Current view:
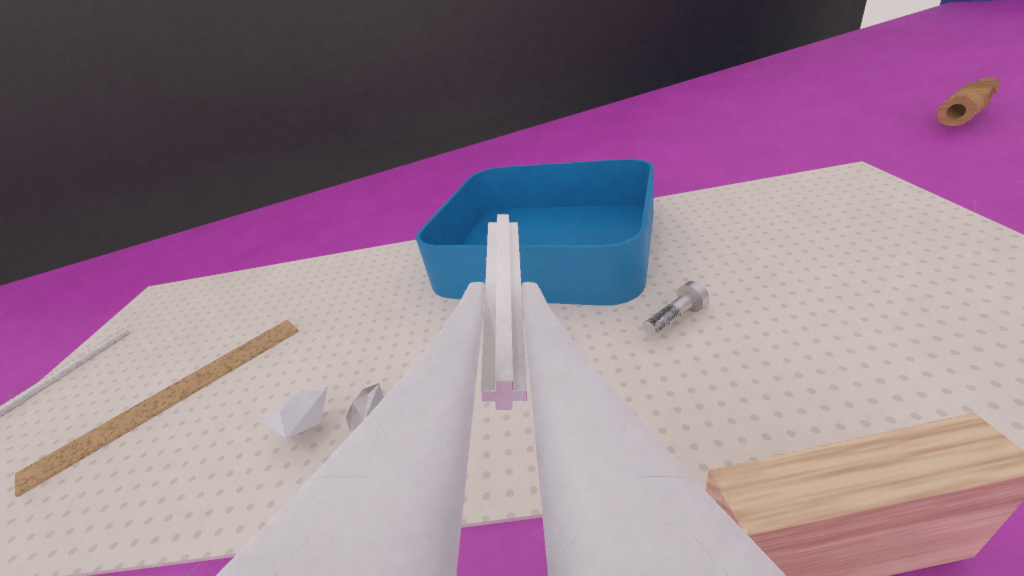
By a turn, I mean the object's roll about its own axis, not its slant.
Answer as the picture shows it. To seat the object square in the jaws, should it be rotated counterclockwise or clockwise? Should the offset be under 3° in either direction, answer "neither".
neither
